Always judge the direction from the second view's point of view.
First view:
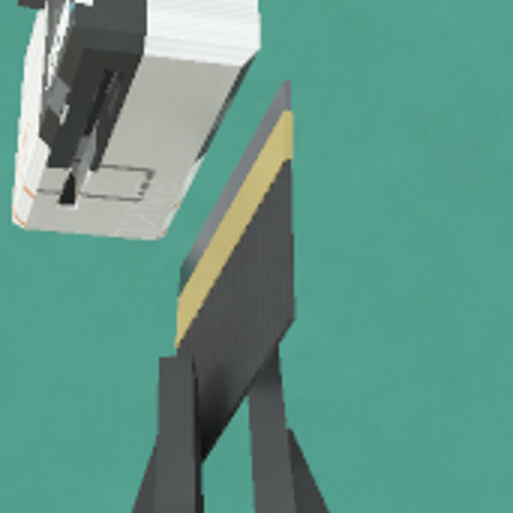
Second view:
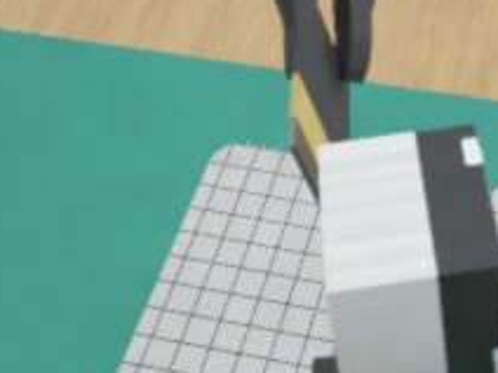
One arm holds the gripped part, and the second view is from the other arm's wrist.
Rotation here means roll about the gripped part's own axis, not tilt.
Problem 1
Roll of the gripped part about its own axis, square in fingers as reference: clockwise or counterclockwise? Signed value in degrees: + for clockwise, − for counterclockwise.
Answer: -25
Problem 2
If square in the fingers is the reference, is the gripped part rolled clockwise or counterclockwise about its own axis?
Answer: Counterclockwise
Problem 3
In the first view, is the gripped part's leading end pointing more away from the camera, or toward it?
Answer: Away
